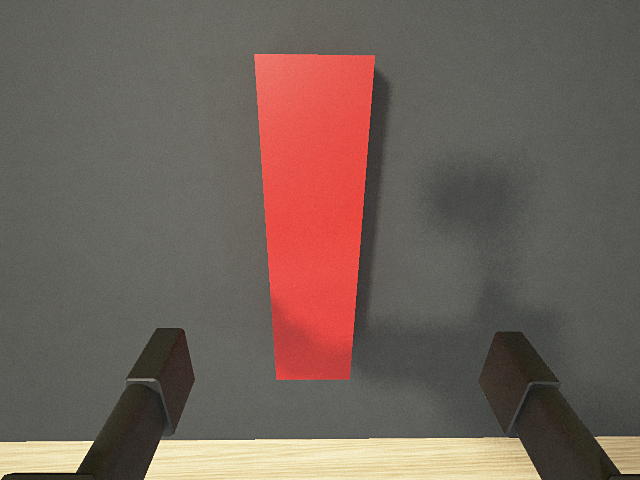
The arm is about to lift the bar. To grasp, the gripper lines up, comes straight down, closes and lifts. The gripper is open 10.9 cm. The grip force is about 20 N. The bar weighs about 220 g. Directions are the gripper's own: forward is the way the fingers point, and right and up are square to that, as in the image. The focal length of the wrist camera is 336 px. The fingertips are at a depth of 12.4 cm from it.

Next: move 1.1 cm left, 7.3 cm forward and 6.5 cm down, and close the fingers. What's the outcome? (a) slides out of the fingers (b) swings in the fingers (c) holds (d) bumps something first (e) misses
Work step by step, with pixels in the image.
Open fingertips: (226, 341) and (394, 343)
Their height above the table: 1.2 cm
Way in: clear.
The fingers overlap it by 2.0 cm from their tips.
Width at the pads: 4.4 cm
Once gripped, the pads press on it head-on.
Weight: about 220 g
Center of mass: (313, 241), 7.9 cm horizontally from the middle of where it's gripped
The pads can hold that.
Answer: c

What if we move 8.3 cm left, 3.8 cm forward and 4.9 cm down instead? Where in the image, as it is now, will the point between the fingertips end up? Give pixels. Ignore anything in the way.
(175, 366)

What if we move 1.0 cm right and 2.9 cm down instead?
(361, 407)
